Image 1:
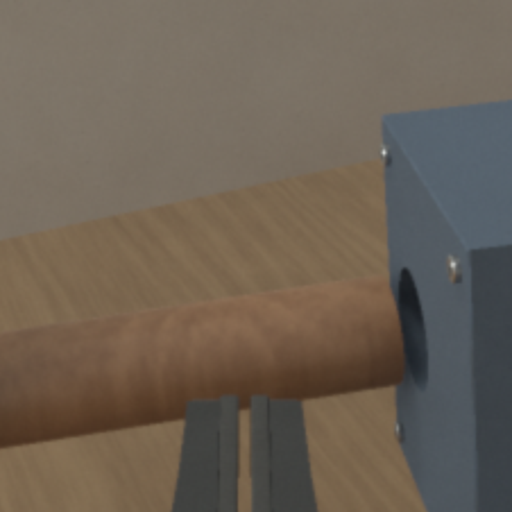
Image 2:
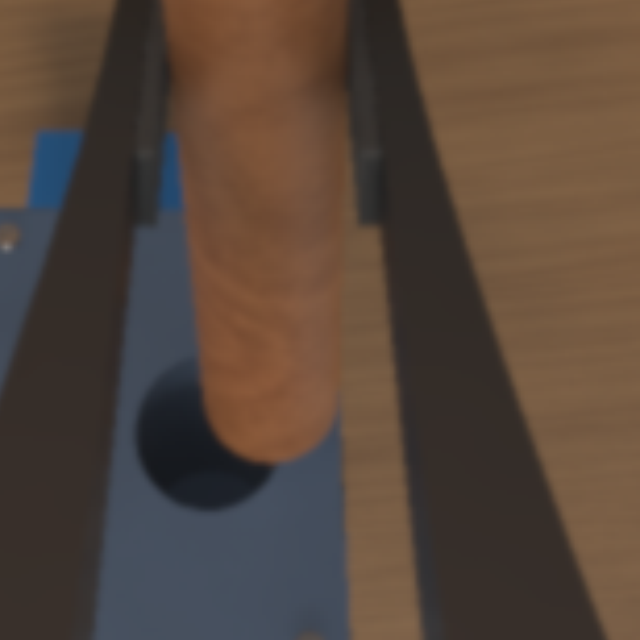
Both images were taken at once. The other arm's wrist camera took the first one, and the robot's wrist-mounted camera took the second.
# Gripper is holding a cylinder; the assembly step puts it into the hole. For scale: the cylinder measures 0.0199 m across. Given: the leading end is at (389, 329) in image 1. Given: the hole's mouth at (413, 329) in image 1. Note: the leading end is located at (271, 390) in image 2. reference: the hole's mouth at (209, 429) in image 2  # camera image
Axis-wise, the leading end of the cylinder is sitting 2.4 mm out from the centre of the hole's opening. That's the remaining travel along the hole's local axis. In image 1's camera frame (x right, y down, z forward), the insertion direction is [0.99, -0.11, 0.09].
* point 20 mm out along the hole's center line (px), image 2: (209, 364)
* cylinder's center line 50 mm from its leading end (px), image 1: (113, 372)
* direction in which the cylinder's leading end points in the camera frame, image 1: [0.98, -0.13, 0.13]
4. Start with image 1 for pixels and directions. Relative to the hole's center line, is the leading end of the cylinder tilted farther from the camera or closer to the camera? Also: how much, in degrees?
farther, 2°
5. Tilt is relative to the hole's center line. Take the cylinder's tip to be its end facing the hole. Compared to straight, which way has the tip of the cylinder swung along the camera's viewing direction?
Away from the camera
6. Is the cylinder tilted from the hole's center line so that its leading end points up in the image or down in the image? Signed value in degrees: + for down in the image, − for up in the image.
-1
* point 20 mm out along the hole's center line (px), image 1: (299, 343)
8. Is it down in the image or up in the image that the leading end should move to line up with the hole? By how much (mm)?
down, 0.4 mm
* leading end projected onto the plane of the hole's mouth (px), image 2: (271, 398)
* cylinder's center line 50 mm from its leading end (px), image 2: (264, 204)
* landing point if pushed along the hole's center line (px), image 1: (402, 327)
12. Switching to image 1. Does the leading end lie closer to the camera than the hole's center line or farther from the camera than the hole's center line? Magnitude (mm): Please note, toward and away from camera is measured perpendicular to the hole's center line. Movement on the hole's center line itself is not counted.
farther, 10.0 mm
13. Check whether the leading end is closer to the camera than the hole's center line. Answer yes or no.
no
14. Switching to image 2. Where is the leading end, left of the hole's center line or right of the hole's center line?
right
